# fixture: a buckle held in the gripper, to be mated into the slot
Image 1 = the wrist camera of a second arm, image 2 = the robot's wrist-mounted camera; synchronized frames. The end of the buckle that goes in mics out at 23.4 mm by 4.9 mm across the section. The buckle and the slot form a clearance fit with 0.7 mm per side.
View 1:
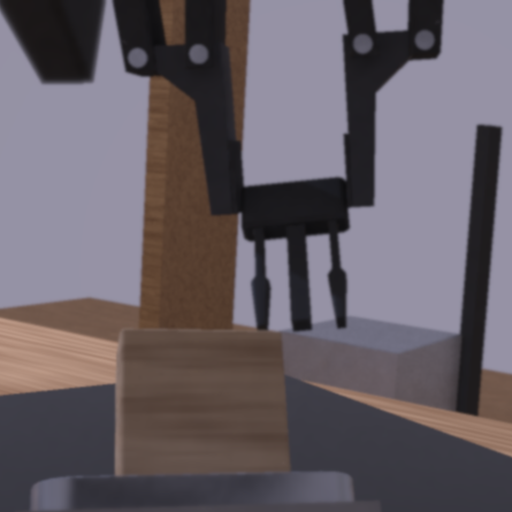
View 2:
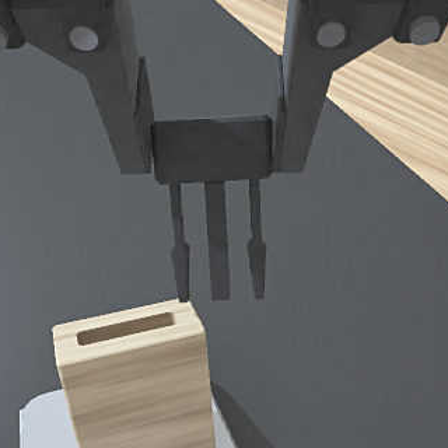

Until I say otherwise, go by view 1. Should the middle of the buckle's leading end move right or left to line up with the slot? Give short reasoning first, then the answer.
Tip at (301, 326), slot at (198, 344)
Gap along the axis ≈ 4.0 mm
Pushed straight in, it lands at (302, 342)
Its miss has a component of 104.7 px right
Scale that way ≈ 4.33 px/mm
Offset = 104.7 / 4.33 = 24.2 mm
Answer: left
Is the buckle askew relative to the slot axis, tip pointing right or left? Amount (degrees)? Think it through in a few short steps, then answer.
Tip at (301, 326)
30 mm back along its center line: (296, 228)
If it were straight, that would be at (293, 215)
The difference has a component of 3.1 px right
At about 3.98 px/mm, that's 3.1 / 3.98 = 0.8 mm
Its tail end leans asin(0.8 / 30) = 2° that way, so its tip points left
Answer: 2° left
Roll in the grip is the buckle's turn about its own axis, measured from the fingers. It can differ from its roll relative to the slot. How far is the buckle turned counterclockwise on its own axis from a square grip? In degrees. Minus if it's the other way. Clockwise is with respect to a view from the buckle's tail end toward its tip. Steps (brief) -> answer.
Across its tip, its midline runs from (257, 331) to (346, 322)
Square in the fingers, that would run from (257, 331) to (346, 322)
So it's rolled about 0°
Answer: 0
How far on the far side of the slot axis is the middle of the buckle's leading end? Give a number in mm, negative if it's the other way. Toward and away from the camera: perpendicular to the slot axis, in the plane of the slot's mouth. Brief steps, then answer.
View 1: tip at (301, 326), slot at (198, 344)
View 2: tip at (221, 297), slot at (127, 328)
Let g be the gap along the axis, d the offset away from view 1's camera, and s the offset to the right in view 1
s ≈ 24.2 mm
In view 1 it looks 3.2 mm out along the axis: 0.93 g - 0.37 d + 0.02 s = 3.2
In view 2 it looks 3.3 mm out along the axis: 0.83 g + 0.55 d - 0.06 s = 3.3
Solving: g = 4.0 mm, d = 2.6 mm
Answer: 2.6
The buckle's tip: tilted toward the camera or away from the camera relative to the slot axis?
toward
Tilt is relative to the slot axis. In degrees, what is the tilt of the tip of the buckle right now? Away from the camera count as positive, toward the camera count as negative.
-11°
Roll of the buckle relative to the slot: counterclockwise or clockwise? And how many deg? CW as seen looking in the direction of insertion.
18° clockwise
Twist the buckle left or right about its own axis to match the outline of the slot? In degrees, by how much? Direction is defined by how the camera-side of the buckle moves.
18° right
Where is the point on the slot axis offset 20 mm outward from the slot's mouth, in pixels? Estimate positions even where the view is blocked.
(196, 265)
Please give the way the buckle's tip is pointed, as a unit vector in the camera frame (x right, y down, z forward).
[0.08, 0.79, -0.60]
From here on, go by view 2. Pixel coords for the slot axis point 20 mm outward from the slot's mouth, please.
(115, 257)
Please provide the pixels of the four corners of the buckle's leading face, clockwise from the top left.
(180, 296), (262, 292), (263, 298), (178, 303)
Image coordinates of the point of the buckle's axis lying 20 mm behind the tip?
(216, 219)
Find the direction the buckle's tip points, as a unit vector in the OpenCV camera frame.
[0.06, 0.95, 0.32]
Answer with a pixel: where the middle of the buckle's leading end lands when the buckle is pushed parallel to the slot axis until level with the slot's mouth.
(222, 310)
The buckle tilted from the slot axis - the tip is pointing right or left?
left
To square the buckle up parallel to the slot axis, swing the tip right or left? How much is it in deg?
2° right
